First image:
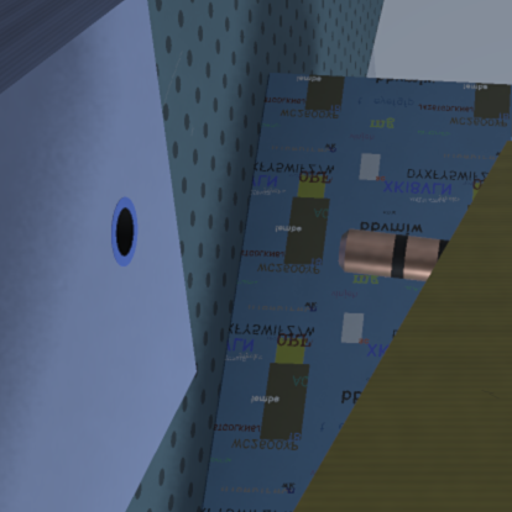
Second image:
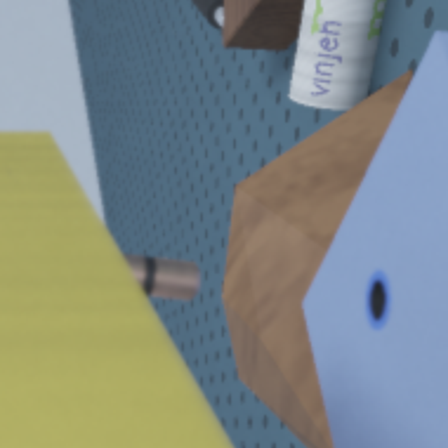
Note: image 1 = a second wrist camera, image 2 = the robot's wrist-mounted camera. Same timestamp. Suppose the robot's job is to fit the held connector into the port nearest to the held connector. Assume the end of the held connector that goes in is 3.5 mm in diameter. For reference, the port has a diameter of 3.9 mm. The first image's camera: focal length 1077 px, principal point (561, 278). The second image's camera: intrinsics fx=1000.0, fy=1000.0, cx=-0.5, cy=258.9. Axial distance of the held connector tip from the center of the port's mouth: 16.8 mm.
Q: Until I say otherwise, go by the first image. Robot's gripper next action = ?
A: Swing the held connector's back end 4° up in the image and 4° towards the camera, pivoting on its leading end. Shift the held connector 0.7 mm up in the image and 0.9 mm towards the camera. Then push it straight in.
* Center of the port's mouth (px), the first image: (124, 231)
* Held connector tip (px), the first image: (340, 249)
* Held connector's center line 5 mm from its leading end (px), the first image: (403, 256)
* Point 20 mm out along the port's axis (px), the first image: (380, 242)
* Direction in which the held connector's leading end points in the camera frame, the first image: [-0.99, -0.12, -0.10]
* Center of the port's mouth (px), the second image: (378, 300)
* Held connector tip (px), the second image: (196, 281)
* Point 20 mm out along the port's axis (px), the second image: (159, 291)
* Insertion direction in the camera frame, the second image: [1.00, 0.04, 0.04]
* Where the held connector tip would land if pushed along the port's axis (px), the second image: (380, 289)
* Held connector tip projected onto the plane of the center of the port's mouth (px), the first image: (128, 240)
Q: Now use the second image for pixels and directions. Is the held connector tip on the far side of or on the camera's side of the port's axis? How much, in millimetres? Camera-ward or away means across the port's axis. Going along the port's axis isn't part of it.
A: 0.5 mm to the camera's side
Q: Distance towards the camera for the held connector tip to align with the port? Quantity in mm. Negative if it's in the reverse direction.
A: -0.5
